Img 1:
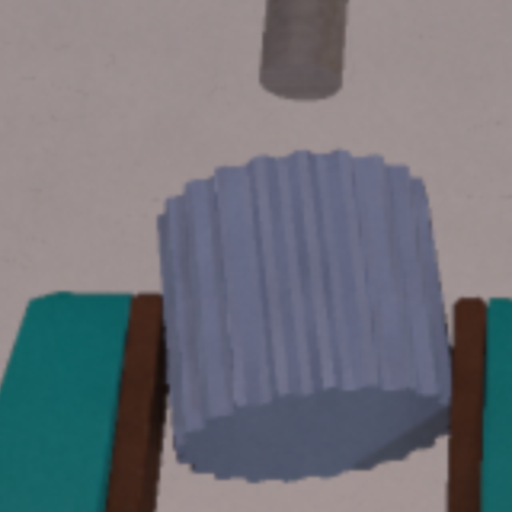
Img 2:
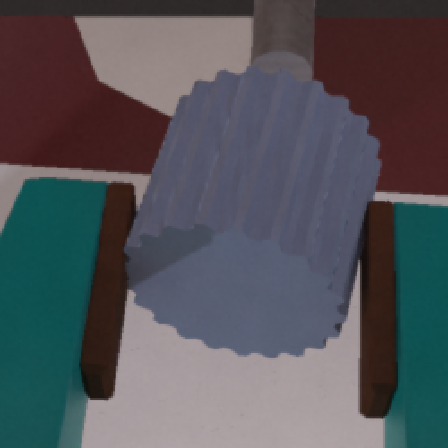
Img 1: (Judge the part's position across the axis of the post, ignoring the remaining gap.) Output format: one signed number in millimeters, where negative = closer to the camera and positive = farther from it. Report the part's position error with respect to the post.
0.9
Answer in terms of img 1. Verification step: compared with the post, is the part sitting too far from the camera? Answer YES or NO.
YES
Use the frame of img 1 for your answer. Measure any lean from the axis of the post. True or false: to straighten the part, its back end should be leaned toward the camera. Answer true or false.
false
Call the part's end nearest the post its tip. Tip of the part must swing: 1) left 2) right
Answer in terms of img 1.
2
